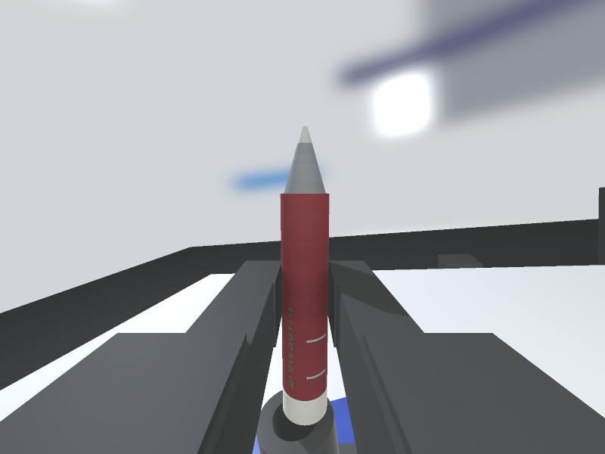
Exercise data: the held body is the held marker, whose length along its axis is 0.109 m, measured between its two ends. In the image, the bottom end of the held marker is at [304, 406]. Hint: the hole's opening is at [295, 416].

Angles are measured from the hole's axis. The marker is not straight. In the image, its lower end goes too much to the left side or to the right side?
left
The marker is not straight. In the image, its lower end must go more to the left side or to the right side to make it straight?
right
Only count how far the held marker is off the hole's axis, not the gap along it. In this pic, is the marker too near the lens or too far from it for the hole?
Too far
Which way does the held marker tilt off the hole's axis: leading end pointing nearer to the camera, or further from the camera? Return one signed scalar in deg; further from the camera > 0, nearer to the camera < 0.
1
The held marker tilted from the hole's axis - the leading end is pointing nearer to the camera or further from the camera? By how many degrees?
1 degree further
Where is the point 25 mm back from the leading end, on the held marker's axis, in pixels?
[304, 348]
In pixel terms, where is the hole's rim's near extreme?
[298, 440]
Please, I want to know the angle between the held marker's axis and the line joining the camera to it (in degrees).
45
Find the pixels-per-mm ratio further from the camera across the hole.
2.3
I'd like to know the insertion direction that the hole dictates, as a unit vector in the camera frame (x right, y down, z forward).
[0.13, 0.98, 0.11]
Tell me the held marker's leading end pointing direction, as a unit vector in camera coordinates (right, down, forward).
[0.00, 0.99, 0.12]
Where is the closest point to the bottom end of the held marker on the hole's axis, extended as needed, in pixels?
[294, 411]
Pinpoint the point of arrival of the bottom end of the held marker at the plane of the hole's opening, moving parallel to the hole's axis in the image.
[305, 411]
